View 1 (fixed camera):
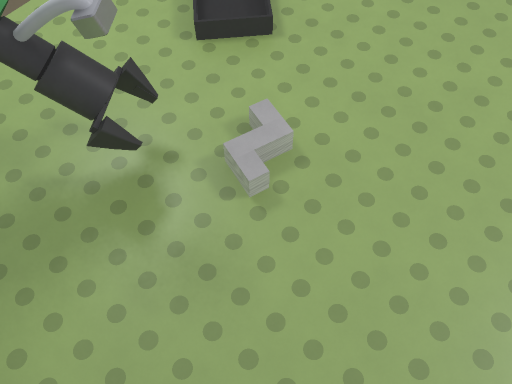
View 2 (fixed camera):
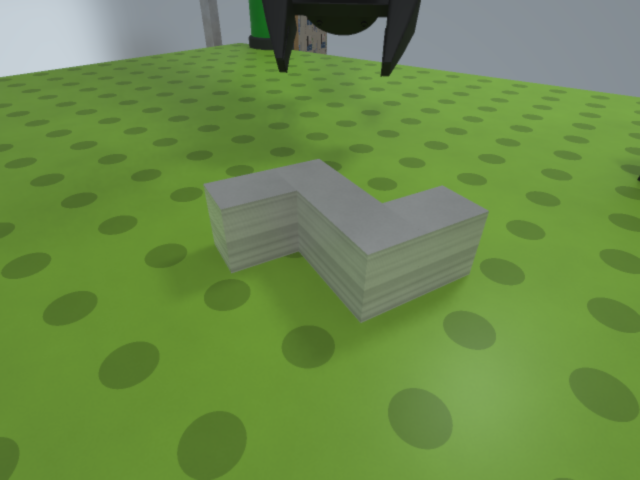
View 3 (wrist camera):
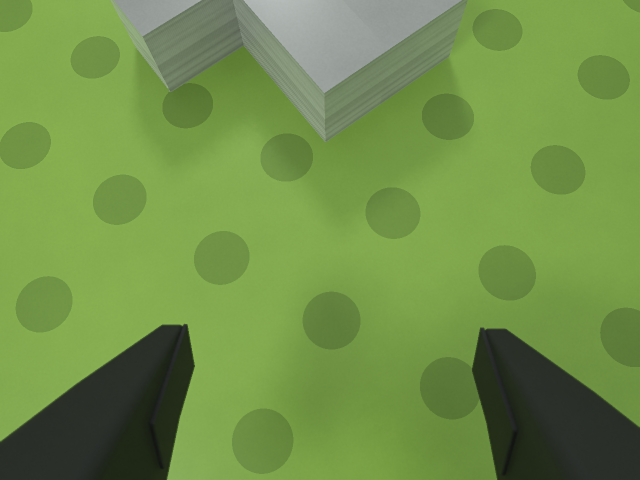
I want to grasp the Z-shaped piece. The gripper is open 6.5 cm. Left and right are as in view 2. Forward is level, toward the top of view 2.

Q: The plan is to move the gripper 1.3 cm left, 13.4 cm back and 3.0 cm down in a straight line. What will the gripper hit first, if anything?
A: The Z-shaped piece
